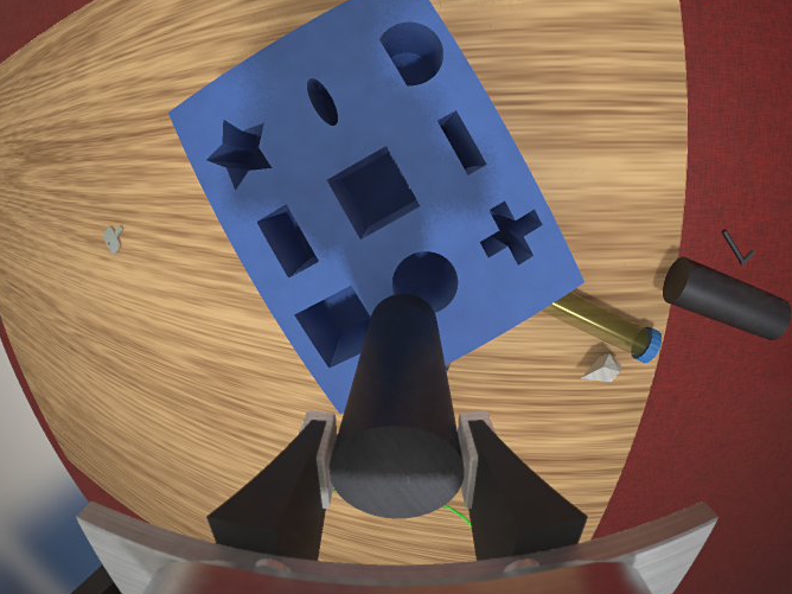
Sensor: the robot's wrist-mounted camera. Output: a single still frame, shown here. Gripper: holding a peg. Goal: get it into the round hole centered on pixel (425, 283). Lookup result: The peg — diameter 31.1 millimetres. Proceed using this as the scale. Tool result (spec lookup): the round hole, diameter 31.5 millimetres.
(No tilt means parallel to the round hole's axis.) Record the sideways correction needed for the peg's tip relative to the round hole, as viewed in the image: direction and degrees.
Left, 2°
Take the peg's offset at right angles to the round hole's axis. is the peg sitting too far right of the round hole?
no
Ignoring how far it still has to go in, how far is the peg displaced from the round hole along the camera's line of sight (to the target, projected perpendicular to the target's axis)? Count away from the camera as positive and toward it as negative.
+16.3 mm
